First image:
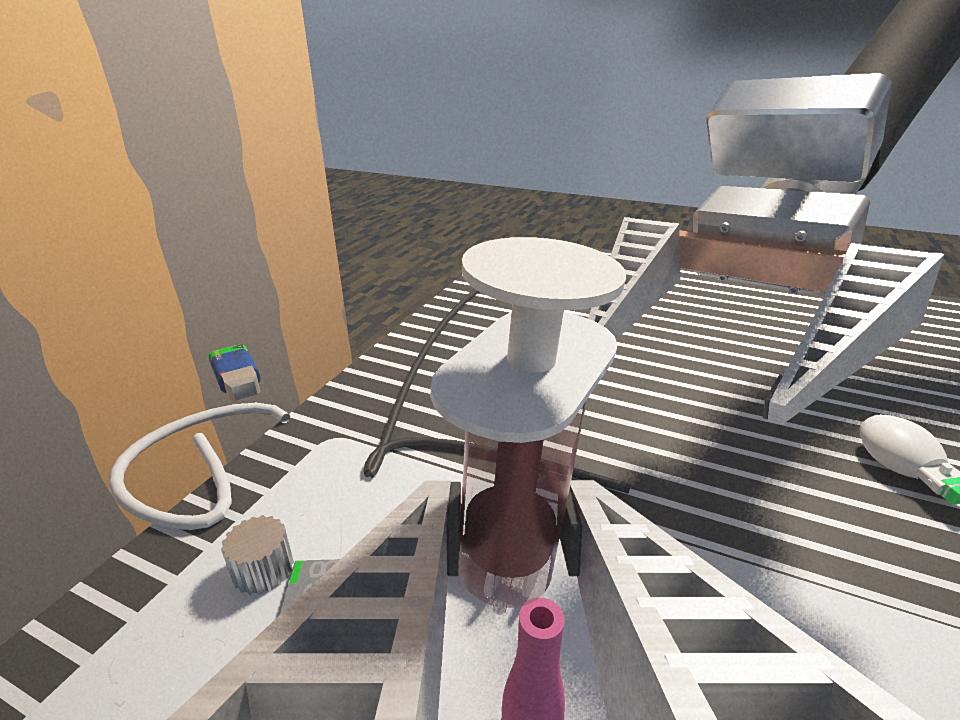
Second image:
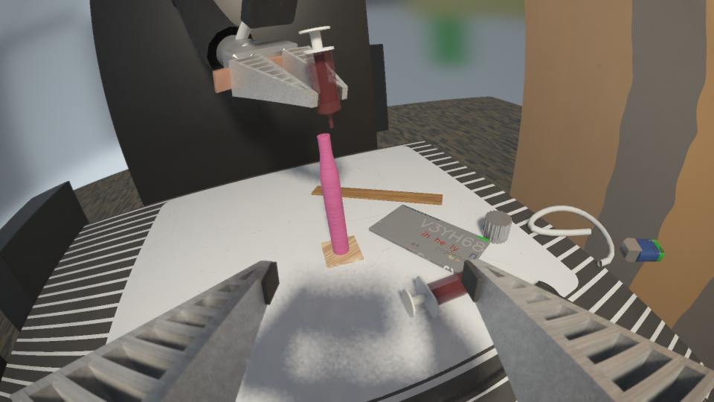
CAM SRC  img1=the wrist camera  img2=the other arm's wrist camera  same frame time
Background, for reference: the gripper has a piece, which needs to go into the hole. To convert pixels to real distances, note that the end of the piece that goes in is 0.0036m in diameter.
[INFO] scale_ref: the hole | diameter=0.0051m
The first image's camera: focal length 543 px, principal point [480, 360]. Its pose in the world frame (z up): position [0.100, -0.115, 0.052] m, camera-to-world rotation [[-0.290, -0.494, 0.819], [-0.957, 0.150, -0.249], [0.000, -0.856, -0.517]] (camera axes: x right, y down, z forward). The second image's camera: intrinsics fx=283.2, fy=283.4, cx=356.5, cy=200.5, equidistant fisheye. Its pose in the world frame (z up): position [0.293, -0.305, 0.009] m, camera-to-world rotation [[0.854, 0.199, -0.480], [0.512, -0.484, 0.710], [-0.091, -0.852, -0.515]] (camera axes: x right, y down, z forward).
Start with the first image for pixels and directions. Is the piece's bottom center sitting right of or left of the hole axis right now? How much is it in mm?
8.9 mm left
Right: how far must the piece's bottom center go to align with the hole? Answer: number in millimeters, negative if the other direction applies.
8.9
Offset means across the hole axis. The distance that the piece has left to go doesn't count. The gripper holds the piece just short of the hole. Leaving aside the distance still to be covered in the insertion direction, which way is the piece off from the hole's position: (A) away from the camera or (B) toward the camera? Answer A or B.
B
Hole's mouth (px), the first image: [541, 617]
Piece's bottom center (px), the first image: [499, 608]
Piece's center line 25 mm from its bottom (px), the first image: [510, 524]
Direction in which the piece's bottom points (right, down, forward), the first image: [-0.06, 0.85, 0.52]
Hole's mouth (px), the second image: [323, 135]
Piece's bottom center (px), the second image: [331, 127]
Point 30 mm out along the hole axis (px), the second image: [317, 96]
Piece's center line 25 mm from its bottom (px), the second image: [326, 95]
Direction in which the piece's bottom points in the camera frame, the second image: [0.14, 0.83, 0.55]
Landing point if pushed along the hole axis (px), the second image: [332, 132]
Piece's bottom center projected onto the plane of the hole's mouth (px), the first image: [499, 619]
